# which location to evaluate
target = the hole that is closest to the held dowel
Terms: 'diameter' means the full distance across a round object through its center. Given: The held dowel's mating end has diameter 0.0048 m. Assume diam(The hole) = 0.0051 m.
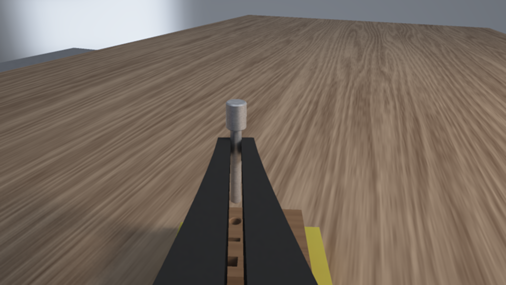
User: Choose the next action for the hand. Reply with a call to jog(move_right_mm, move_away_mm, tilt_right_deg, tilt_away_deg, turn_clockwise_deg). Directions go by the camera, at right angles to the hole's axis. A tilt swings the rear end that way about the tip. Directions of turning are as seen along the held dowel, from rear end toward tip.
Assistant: jog(0.0, 0.0, 0, 0, 0)
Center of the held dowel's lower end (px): [235, 201]
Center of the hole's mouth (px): [235, 220]
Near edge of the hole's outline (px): [235, 224]
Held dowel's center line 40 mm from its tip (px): [236, 121]
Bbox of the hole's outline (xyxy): [230, 217, 240, 224]
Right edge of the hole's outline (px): [240, 220]
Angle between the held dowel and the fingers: 91 degrees
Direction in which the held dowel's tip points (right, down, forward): [-0.03, 0.91, 0.42]
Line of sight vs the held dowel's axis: 56 degrees
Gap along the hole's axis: 0.0111 m
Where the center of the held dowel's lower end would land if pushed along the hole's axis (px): [235, 220]
